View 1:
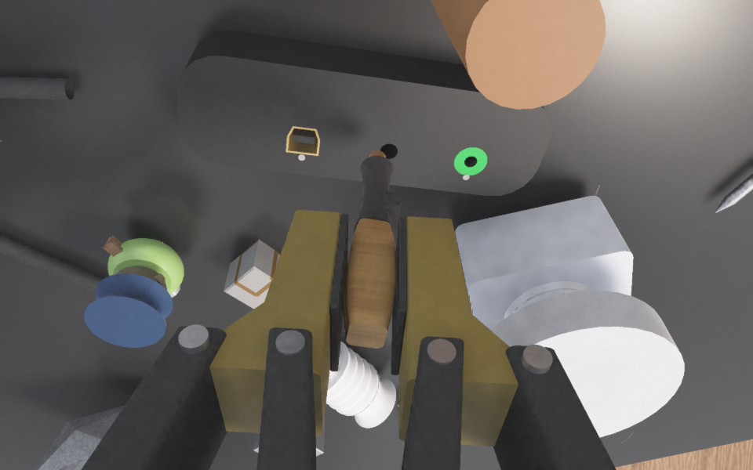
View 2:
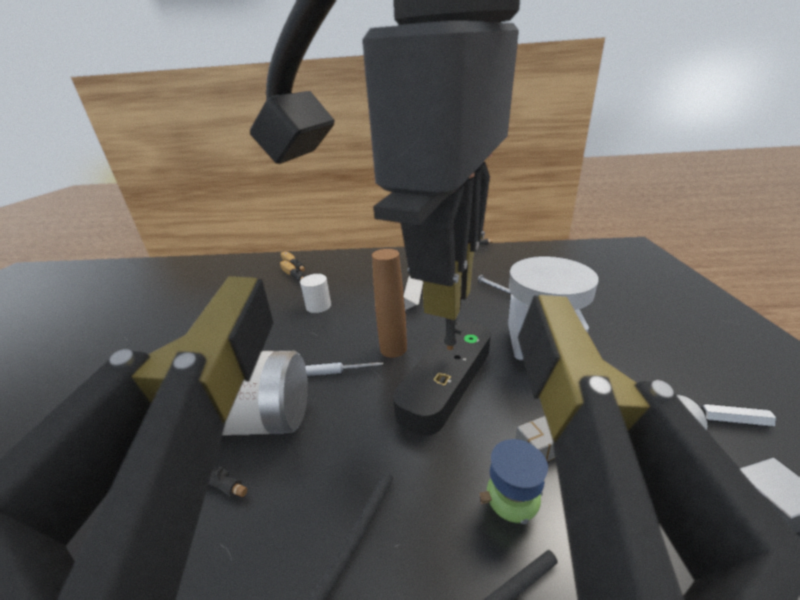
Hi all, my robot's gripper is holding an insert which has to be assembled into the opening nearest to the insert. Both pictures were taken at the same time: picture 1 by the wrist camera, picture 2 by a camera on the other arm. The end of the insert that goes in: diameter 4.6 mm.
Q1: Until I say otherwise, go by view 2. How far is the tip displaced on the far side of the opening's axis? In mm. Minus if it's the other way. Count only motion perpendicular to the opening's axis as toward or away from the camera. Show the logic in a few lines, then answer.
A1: View 2: tip at (450, 348), opening at (457, 357)
View 1: tip at (377, 157), opening at (388, 151)
Let g be the gap along the axis, d the offset away from view 2's camera, and s the offset to the right in view 2
s ≈ -5.1 mm
In view 2 it looks 6.0 mm out along the axis: 0.77 g + 0.63 d + 0.01 s = 6.0
In view 1 it looks -3.2 mm across the axis (right is positive): 0.99 d + 0.15 s = -3.2
Solving: g = 9.9 mm, d = -2.5 mm
So: -2.5
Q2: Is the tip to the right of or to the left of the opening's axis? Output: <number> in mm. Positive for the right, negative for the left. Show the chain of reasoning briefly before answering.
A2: Tip at (450, 348), opening at (457, 357)
Gap along the axis ≈ 9.9 mm
Pushed straight in, it lands at (450, 359)
Its miss has a component of 7.3 px to the left
Scale that way ≈ 1.43 px/mm
Offset = 7.3 / 1.43 = 5.1 mm
So: -5.1
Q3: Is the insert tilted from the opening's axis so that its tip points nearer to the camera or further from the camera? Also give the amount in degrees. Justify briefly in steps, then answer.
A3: If it were straight, the insert would be seen about 52° from end-on
It's seen about 47° from end-on
Its back end leans 52 - 47 = 5° nearer to the camera, so its tip points further from the camera
So: Further, 5 degrees
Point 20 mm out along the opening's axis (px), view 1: (393, 191)
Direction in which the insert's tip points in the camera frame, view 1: [0.04, -0.66, 0.75]
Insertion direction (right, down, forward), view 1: [-0.04, -0.64, 0.76]
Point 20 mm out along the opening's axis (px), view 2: (458, 334)
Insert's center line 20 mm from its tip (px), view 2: (450, 325)
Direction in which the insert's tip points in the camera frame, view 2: [0.07, 0.82, 0.57]
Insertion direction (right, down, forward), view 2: [0.06, 0.86, 0.51]
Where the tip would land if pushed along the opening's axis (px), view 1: (376, 138)
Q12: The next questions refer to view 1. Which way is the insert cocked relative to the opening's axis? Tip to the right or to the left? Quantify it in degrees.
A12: Right, 4 degrees
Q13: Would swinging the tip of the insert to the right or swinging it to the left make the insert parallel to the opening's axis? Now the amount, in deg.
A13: Left, 4 degrees
